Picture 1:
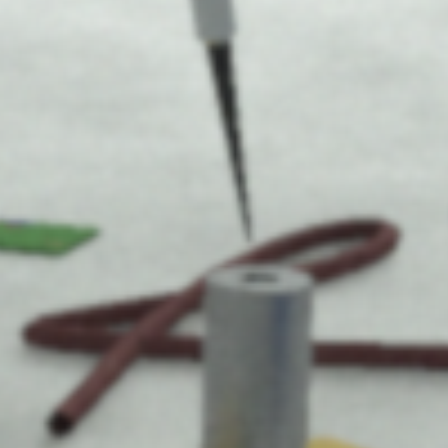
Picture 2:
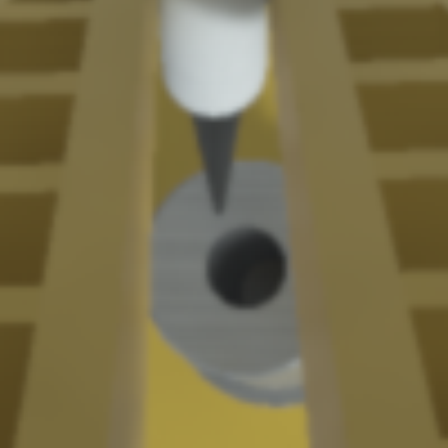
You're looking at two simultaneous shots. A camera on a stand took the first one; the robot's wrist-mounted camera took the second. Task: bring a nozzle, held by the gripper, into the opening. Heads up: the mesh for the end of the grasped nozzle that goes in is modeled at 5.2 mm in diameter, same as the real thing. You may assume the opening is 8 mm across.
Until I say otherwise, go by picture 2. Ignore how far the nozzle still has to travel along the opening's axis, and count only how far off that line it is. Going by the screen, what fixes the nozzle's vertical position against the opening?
Bring it lower

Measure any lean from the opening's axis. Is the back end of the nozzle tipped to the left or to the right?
right

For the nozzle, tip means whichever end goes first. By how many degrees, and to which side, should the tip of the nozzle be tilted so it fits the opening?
4.9° to the right

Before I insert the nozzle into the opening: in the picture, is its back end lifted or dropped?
Lifted

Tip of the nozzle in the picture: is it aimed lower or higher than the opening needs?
lower

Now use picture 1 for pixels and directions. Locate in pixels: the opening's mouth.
[259, 278]

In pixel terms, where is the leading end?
[249, 240]

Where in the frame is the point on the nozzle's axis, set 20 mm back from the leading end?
[233, 139]

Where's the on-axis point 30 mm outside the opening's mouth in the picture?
[265, 125]

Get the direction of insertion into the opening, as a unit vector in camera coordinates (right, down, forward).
[-0.03, 0.98, 0.21]

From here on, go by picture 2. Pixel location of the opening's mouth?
[246, 267]

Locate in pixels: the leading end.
[219, 209]

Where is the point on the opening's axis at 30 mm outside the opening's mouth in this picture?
[216, 239]

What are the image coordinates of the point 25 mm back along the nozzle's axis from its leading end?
[216, 128]

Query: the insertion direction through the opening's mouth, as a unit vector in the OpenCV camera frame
[0.08, 0.25, 0.96]

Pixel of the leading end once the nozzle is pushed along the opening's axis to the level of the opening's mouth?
[227, 218]

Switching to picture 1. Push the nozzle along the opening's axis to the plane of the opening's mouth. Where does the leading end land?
[248, 283]
